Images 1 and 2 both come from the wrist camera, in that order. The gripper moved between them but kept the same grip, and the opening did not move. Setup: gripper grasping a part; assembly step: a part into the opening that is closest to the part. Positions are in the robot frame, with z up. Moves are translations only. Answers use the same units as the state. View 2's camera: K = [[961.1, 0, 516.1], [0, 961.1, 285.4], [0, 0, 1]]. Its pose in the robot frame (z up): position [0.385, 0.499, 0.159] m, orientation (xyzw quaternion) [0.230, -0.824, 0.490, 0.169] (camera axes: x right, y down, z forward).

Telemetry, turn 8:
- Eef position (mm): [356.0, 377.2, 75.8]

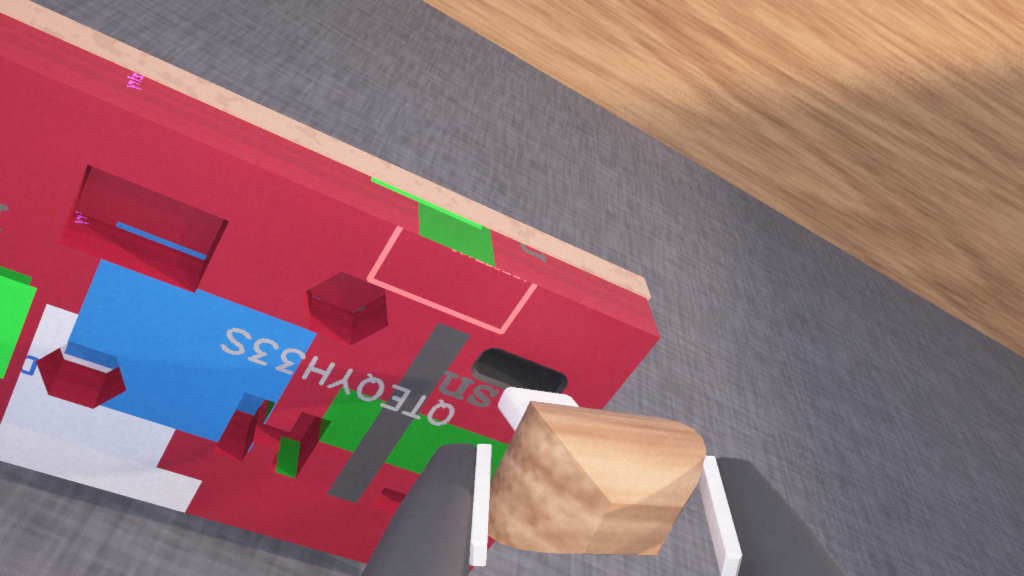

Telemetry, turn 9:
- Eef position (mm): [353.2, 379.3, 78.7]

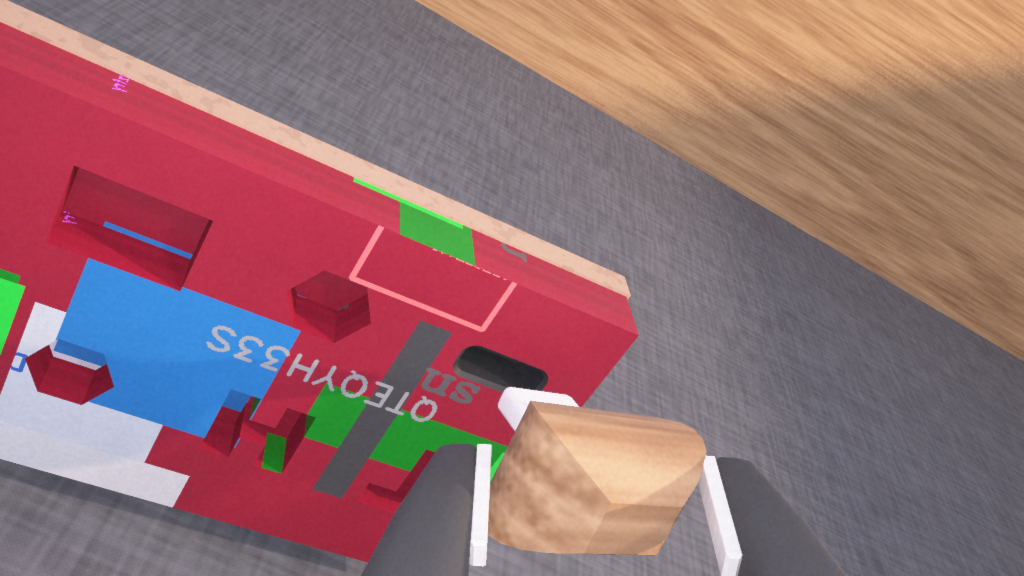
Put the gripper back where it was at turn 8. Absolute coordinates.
[356.0, 377.2, 75.8]
